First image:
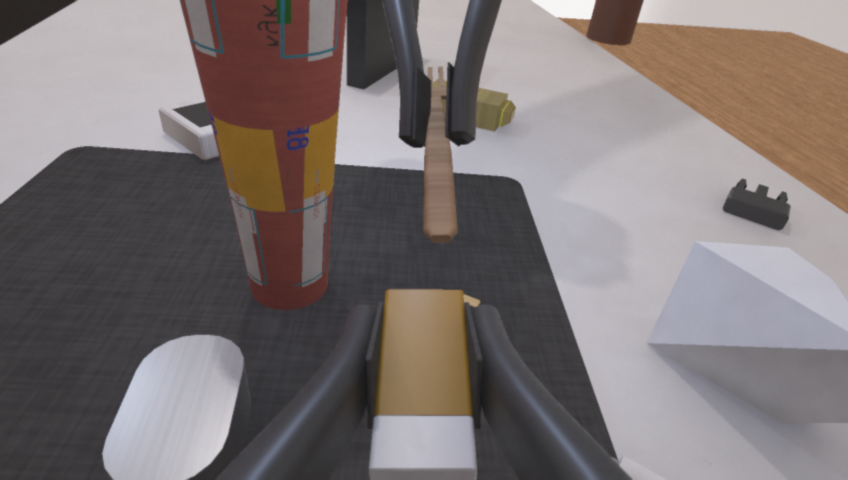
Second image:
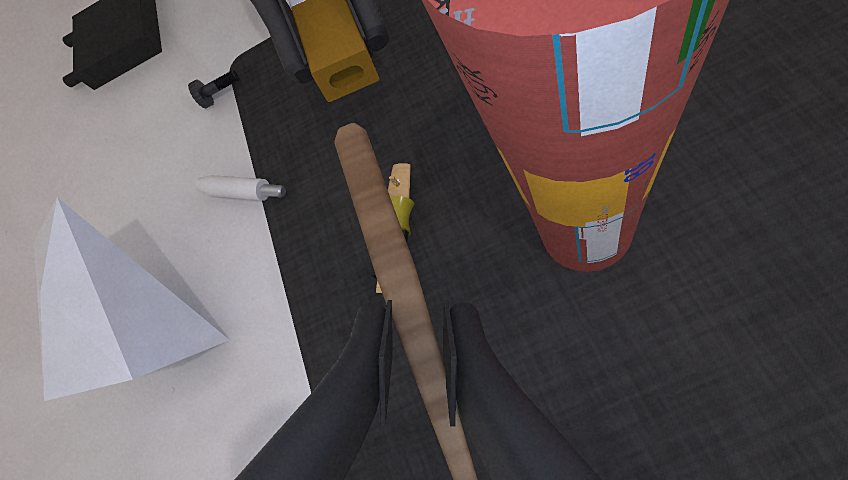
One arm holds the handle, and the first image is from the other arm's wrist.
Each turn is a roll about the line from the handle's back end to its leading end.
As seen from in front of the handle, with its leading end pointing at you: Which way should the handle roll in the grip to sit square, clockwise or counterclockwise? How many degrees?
Counterclockwise, 13°

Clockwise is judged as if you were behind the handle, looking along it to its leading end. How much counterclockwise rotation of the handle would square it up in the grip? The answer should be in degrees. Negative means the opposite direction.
-13

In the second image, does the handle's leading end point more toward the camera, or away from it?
Away

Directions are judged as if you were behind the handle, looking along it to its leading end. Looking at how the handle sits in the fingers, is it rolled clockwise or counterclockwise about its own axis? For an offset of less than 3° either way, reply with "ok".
Counterclockwise

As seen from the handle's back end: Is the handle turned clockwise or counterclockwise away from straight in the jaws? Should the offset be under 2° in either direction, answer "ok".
Counterclockwise
